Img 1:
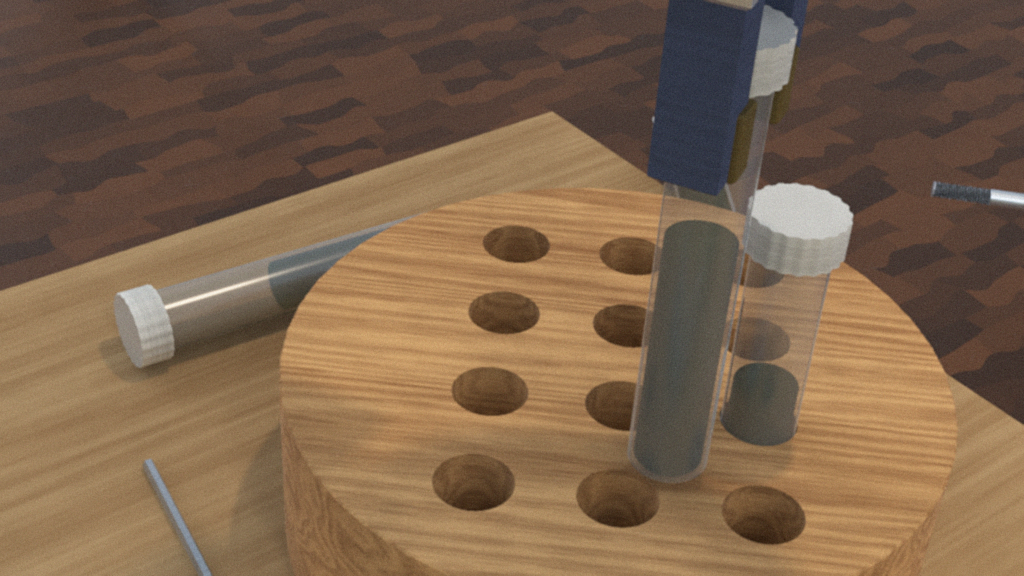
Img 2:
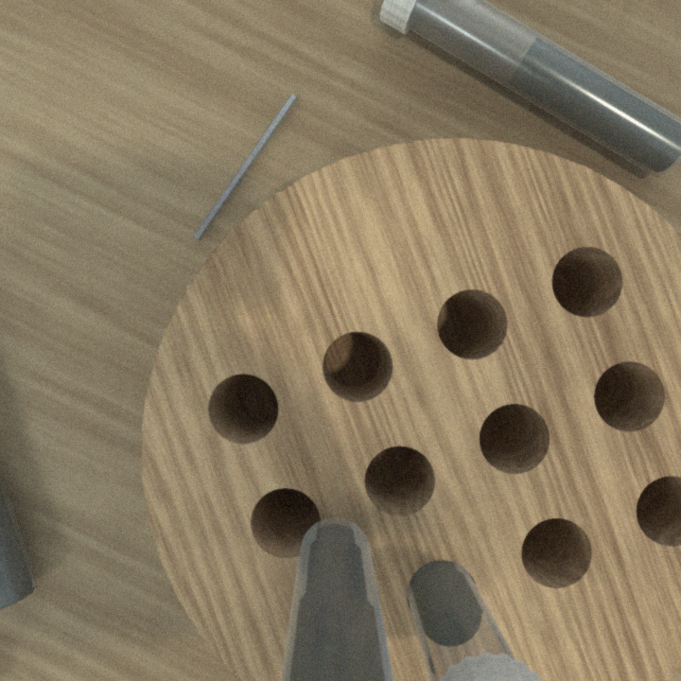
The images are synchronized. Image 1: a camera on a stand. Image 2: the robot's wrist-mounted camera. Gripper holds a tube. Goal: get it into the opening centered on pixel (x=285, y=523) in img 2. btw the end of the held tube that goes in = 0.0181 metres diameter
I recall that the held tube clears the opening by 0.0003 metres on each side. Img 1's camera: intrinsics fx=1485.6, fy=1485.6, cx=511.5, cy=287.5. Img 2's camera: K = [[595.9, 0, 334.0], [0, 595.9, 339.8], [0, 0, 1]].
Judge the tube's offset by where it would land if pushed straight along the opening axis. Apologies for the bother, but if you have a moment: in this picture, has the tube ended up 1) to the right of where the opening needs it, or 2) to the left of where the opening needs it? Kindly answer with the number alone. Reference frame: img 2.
1
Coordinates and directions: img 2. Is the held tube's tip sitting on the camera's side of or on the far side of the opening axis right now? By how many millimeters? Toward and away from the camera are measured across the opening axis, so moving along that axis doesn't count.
4 mm to the far side
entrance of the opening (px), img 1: [617, 498]
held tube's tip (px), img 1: [666, 458]
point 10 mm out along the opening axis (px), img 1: [622, 464]
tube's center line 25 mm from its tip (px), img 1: [680, 371]
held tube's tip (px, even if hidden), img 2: [335, 551]
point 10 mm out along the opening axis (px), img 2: [282, 535]
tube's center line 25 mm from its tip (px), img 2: [335, 593]
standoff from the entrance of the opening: 4 mm
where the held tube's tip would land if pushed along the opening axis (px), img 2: [335, 545]
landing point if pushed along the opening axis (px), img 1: [664, 472]
